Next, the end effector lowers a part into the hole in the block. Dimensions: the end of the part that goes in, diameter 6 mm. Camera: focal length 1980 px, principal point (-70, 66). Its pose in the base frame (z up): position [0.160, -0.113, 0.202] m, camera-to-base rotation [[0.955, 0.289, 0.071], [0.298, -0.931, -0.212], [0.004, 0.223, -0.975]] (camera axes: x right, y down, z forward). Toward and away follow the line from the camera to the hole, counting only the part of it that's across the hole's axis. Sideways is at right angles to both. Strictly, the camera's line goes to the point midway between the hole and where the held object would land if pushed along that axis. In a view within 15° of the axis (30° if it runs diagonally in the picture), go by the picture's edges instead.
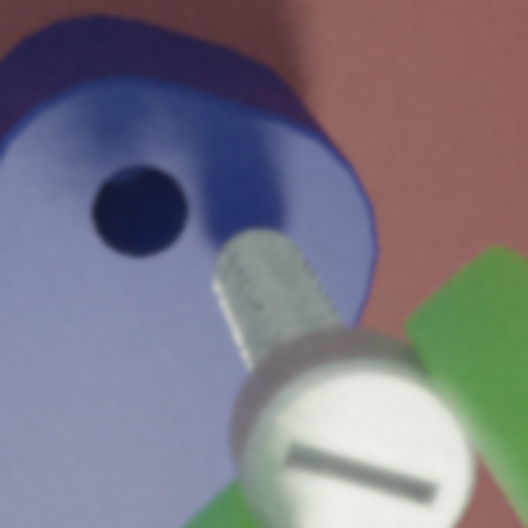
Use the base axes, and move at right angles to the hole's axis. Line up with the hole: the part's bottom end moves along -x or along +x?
-x

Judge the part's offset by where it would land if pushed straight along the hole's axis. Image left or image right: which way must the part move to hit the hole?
Image left

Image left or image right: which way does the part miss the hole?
Image right
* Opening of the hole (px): (140, 211)
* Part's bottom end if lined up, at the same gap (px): (147, 231)
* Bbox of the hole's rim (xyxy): [91, 164, 188, 258]
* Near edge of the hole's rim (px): (120, 168)

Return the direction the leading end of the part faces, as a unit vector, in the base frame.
[0.00, 0.00, -1.00]
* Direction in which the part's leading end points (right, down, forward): [0.00, -0.22, 0.98]

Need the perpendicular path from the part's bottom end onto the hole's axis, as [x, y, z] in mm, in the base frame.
[-7.6, 0.4, 0.0]

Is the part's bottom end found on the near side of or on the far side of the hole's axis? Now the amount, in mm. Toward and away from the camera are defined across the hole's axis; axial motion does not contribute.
5 mm to the far side

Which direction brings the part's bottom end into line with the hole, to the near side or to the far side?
Near side
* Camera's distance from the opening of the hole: 13.0 cm
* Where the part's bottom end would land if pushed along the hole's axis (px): (247, 250)
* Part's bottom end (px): (258, 271)
